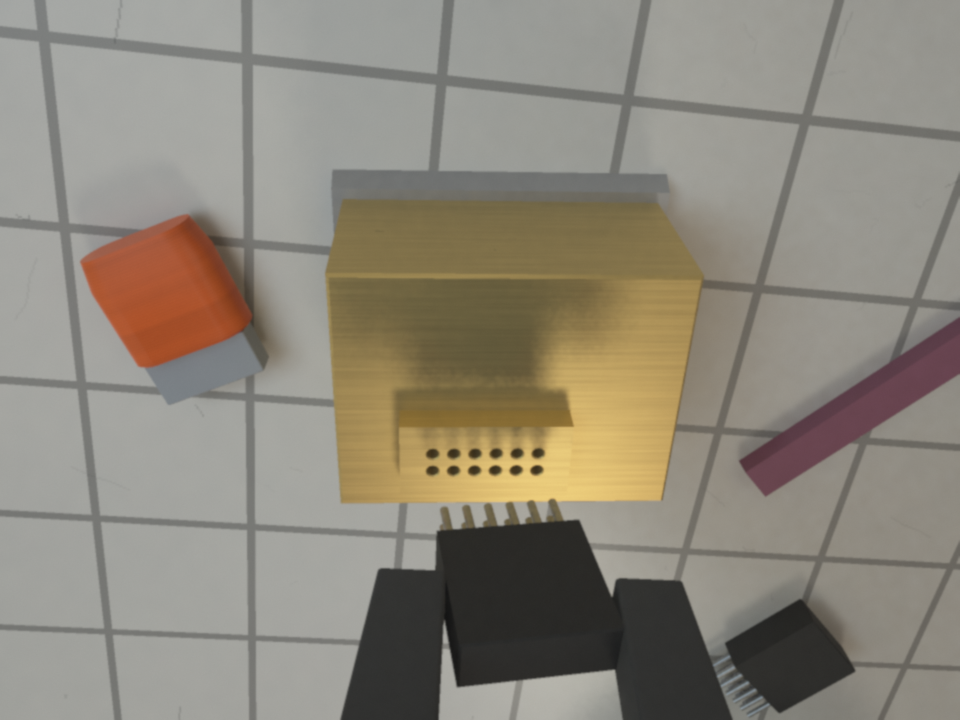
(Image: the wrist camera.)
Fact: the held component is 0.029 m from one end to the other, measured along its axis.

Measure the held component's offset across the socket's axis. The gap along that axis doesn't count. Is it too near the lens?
No
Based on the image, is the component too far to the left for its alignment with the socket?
No
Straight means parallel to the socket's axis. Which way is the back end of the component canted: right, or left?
It's canted right.
